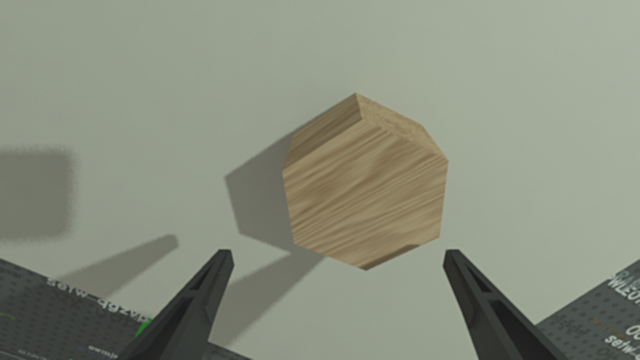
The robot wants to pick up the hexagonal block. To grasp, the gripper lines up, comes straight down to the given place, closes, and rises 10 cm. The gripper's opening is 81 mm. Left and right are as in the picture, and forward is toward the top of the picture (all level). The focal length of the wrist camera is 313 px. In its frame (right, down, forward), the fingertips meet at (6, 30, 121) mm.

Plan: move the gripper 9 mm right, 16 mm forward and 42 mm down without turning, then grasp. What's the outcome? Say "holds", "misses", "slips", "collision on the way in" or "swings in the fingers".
holds

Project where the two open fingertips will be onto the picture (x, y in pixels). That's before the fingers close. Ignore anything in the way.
(271, 171) and (442, 169)
